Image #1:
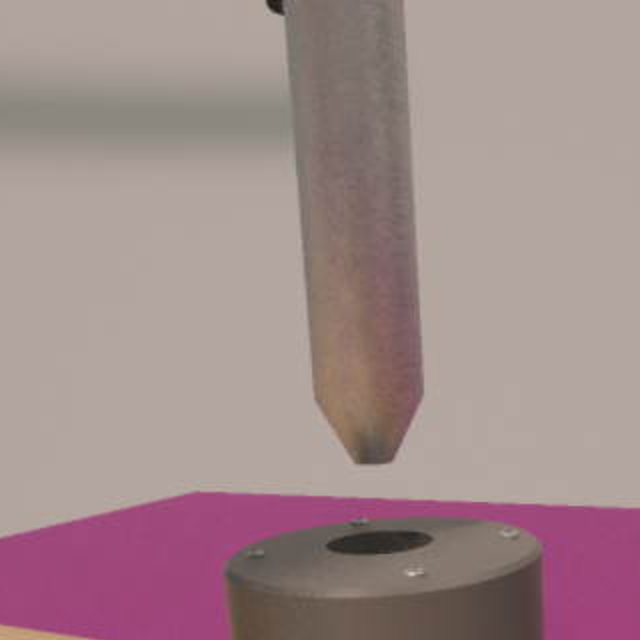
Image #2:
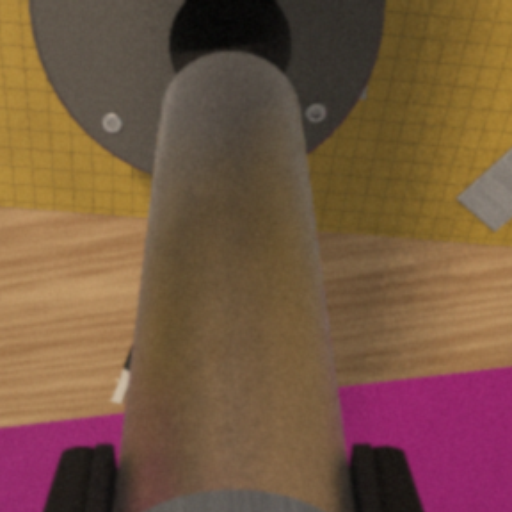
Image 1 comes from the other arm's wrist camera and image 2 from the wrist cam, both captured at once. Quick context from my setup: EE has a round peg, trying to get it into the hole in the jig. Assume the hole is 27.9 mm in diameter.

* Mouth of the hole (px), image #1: [379, 542]
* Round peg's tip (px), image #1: [373, 462]
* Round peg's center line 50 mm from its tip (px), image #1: [360, 256]
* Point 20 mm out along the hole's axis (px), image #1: [374, 465]
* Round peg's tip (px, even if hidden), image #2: [230, 85]
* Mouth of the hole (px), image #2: [230, 47]
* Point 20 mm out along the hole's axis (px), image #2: [230, 84]
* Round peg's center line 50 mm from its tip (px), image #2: [231, 215]
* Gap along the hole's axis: 21 mm
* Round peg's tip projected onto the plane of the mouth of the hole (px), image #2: [230, 46]
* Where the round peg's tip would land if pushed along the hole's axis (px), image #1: [379, 542]

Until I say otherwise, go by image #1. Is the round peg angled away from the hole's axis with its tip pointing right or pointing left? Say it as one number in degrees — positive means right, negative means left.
0

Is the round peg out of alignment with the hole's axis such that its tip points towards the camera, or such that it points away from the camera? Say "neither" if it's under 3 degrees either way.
neither

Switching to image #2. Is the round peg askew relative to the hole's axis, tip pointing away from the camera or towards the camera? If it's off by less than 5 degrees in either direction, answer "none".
none
